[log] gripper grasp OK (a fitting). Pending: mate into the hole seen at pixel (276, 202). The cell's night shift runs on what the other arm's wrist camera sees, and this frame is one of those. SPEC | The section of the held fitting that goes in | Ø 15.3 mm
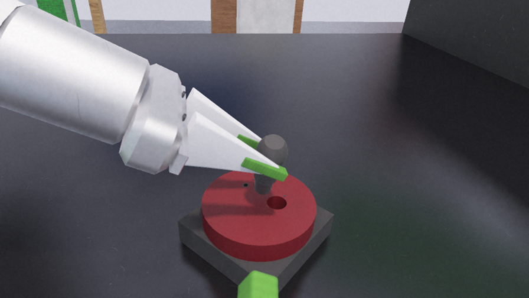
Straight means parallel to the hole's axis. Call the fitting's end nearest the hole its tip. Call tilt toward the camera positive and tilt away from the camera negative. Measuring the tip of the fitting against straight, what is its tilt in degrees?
-17°

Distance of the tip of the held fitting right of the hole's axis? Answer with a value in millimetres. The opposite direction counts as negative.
-13

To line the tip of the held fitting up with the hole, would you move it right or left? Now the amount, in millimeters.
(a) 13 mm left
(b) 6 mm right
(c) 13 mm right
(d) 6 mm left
c

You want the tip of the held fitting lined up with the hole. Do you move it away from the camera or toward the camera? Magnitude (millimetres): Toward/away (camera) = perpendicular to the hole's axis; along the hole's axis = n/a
Toward, 4 mm

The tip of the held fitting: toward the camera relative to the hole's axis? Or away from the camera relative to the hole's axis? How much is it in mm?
Away, 4 mm

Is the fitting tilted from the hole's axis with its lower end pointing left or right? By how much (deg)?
Left, 6 deg

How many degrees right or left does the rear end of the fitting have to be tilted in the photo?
6° left.

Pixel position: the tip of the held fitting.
[262, 187]

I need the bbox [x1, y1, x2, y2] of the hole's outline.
[266, 196, 286, 209]

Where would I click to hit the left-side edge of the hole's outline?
[266, 201]

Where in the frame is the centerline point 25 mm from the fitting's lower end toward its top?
[267, 170]

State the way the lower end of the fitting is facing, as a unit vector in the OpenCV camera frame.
[-0.15, 0.63, 0.76]

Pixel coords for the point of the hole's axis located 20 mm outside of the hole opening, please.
[278, 184]

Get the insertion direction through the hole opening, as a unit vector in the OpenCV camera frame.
[-0.06, 0.84, 0.54]

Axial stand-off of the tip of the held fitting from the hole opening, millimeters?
12 mm

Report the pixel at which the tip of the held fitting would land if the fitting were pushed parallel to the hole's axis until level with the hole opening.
[261, 198]

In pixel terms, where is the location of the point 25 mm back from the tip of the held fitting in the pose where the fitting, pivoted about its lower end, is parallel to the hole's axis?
[264, 163]

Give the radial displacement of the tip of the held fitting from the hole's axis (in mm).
14 mm
